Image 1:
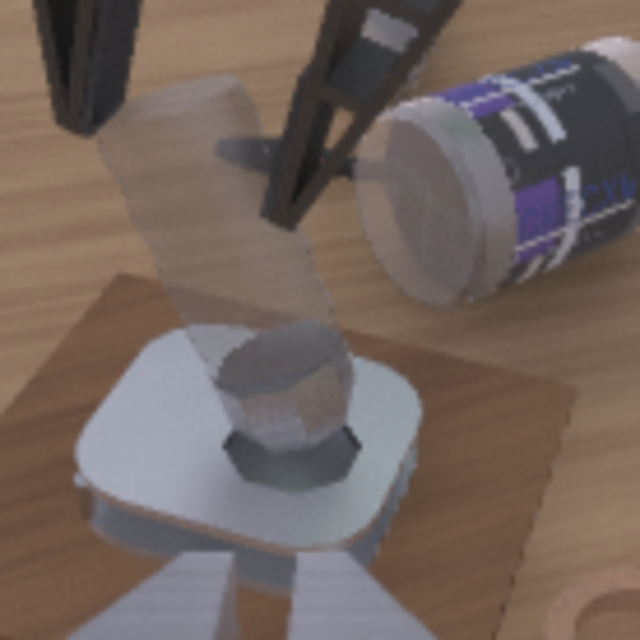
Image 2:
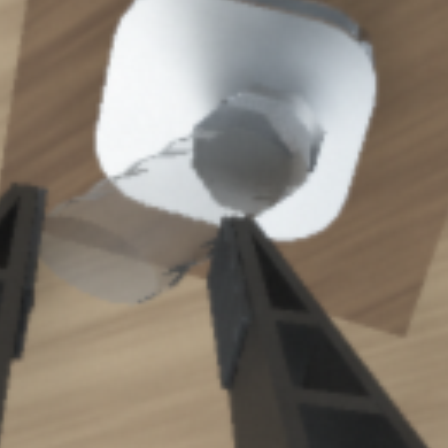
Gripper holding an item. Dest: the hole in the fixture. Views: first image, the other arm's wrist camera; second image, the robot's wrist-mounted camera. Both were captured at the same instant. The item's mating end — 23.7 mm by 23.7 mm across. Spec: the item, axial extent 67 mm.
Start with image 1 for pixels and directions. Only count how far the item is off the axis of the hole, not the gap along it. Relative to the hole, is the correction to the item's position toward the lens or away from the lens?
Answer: Toward the lens
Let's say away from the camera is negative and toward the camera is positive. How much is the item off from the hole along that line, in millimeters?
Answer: -1.9 mm
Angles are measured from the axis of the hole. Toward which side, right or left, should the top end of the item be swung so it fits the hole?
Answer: right
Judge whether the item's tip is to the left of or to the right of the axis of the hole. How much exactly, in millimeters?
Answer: Right, 1.7 mm
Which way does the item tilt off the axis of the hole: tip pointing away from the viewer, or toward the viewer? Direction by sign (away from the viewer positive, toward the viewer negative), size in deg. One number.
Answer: -8
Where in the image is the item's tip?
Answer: (302, 420)
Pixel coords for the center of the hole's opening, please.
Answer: (292, 445)
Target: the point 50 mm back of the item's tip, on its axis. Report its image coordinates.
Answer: (202, 190)
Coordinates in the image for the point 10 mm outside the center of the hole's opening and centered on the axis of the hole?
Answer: (293, 406)
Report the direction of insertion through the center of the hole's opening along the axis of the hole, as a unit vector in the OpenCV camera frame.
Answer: [-0.06, 0.72, 0.69]
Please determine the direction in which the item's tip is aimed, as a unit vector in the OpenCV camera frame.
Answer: [0.32, 0.77, 0.56]
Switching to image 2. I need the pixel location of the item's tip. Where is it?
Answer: (270, 139)
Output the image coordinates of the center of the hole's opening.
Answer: (266, 138)
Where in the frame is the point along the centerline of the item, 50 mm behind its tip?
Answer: (146, 222)
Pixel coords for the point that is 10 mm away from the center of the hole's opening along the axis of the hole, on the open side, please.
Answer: (262, 157)
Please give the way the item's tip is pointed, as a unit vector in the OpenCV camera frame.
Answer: [0.58, -0.18, 0.80]
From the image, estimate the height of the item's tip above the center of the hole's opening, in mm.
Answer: 5.0 mm
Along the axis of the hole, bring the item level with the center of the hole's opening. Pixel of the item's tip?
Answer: (272, 130)
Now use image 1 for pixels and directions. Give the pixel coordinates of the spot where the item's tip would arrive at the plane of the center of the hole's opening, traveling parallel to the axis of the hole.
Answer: (301, 439)
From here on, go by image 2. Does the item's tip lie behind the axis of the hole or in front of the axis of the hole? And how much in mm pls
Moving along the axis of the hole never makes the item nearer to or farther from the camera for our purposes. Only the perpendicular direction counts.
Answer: In front, 2.3 mm
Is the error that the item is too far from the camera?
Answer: No
